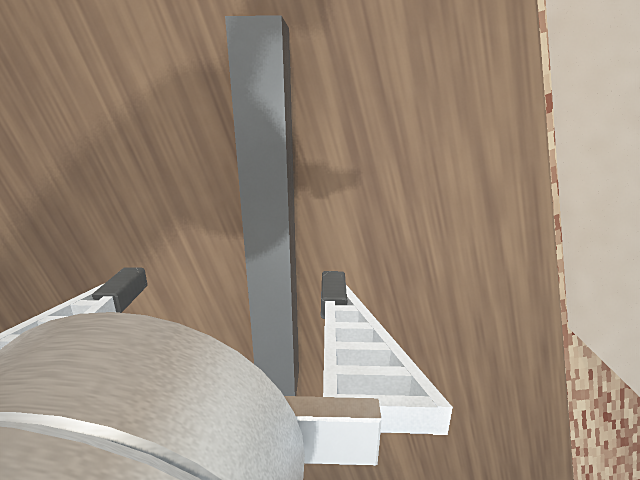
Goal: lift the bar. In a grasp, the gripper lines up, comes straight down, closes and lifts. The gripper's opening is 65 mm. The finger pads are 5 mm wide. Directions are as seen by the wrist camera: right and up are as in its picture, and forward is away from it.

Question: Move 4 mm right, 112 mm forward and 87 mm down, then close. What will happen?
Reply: It's held firmly, and lifts cleanly.

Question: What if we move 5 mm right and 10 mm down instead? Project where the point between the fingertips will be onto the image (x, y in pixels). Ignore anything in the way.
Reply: (248, 306)

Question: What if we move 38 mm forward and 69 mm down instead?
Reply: (252, 415)

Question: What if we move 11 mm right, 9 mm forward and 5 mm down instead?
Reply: (266, 289)

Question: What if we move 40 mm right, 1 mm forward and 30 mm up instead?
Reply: (340, 196)

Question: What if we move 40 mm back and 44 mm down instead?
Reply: (198, 464)

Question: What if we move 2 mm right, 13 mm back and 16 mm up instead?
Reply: (231, 234)

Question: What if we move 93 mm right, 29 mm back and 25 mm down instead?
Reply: (531, 374)

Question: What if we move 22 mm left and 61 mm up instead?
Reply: (173, 114)
